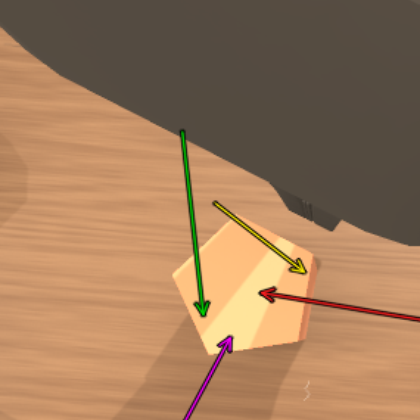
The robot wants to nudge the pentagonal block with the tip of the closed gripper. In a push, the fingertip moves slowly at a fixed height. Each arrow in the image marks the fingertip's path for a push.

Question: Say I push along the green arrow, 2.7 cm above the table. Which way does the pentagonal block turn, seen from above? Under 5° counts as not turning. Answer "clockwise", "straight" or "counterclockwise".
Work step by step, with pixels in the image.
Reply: The push goes from [182, 131] to [203, 314].
In the image, it goes mostly down.
The center of mass is at [256, 292].
The push's line passes left of the center of mass.
Pushing down, left of the center of mass, turns it counterclockwise.
Answer: counterclockwise
